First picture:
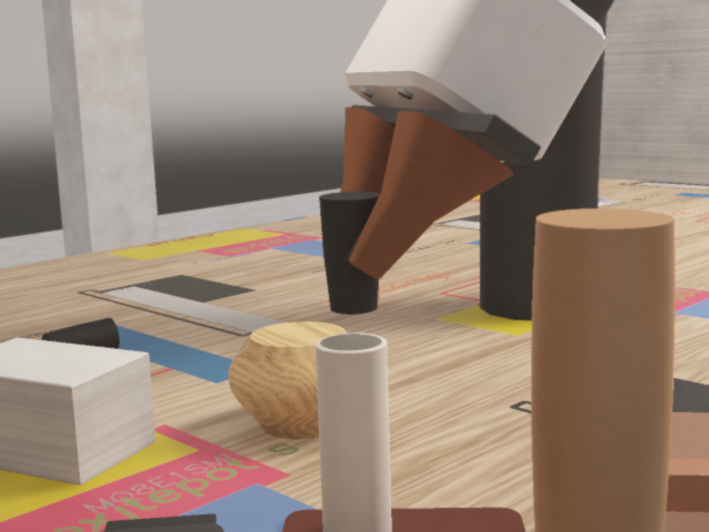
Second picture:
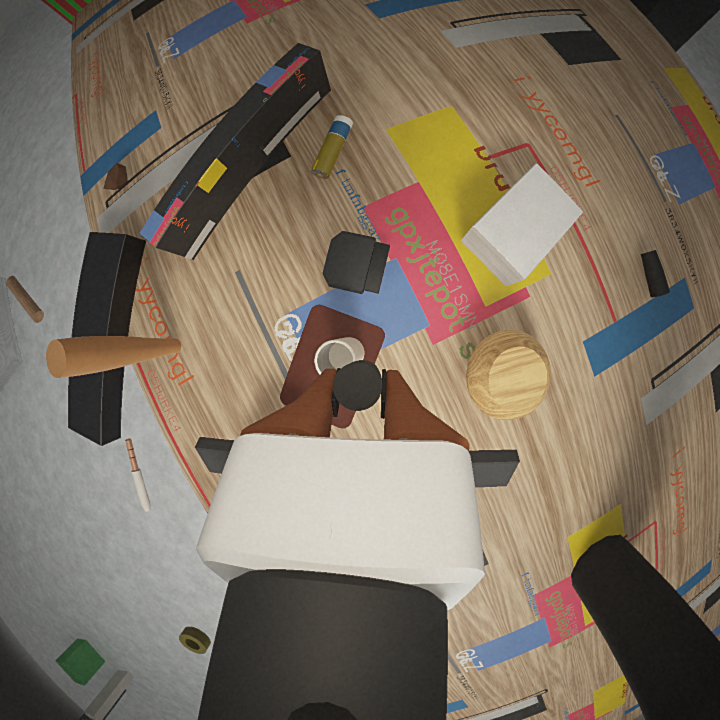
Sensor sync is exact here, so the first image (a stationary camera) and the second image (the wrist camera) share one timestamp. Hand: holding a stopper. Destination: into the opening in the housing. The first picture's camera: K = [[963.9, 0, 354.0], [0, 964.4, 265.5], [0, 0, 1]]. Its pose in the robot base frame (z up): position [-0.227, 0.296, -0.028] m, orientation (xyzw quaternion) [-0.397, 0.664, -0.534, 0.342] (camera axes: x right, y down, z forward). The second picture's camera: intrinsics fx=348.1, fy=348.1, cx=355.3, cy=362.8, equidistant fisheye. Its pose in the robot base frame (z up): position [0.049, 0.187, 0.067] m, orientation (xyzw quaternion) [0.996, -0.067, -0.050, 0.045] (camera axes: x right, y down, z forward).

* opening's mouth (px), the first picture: (351, 342)
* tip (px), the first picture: (353, 308)
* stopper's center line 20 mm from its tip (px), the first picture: (351, 245)
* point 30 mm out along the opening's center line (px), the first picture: (347, 242)
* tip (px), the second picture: (364, 375)
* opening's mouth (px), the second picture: (335, 361)
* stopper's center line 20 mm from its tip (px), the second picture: (360, 381)
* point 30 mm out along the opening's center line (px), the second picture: (324, 367)
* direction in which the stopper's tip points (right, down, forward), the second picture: [0.11, -0.09, 0.99]
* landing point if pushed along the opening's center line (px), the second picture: (365, 373)
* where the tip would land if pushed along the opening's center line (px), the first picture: (354, 327)
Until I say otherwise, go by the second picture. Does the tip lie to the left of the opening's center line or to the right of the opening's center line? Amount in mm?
right, 15.4 mm
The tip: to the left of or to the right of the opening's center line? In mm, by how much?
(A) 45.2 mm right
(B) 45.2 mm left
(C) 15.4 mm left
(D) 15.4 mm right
D
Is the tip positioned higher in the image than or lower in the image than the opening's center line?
lower
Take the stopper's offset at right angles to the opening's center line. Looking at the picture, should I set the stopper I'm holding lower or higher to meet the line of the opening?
higher
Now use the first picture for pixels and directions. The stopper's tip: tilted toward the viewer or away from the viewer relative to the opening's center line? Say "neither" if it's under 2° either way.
neither
